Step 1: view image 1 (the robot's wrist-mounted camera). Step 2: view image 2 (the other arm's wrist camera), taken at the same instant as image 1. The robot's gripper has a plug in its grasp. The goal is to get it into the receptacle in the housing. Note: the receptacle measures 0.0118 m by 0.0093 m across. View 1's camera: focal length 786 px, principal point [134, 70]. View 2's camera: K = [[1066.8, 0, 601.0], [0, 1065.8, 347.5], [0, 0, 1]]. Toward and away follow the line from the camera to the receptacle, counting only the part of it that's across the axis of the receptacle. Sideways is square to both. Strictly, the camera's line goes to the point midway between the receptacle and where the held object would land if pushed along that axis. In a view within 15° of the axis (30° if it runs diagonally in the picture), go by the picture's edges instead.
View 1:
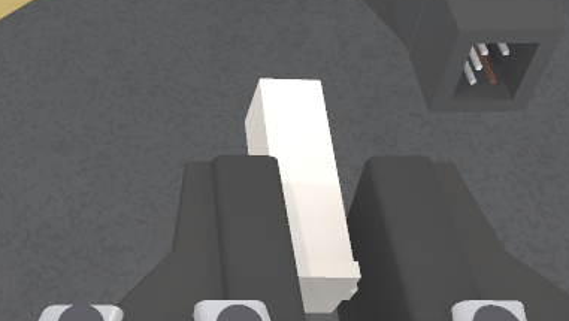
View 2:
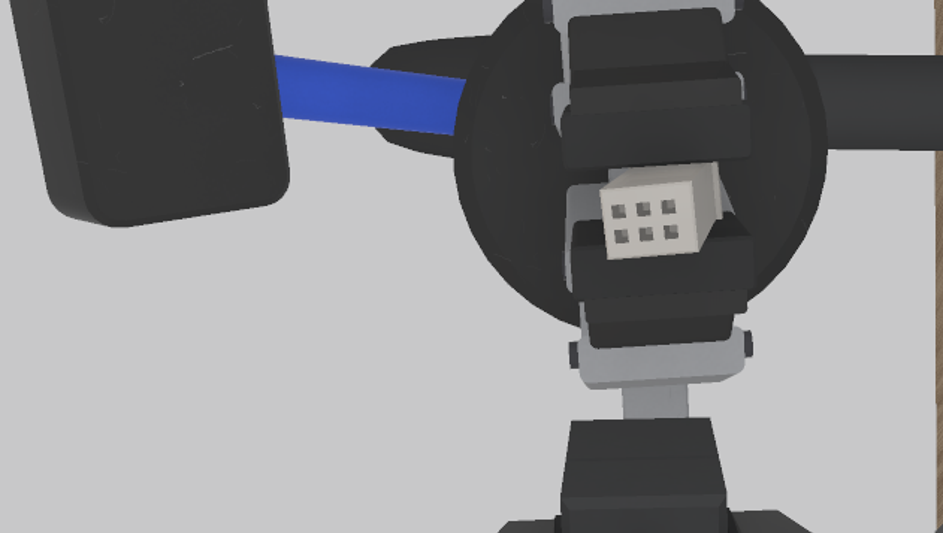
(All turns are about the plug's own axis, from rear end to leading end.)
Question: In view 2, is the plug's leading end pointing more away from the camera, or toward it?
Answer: toward

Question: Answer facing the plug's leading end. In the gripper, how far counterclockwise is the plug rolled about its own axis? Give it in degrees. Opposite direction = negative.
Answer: 3

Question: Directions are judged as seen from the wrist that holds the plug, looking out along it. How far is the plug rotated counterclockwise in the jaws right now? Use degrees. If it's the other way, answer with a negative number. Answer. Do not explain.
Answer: -3
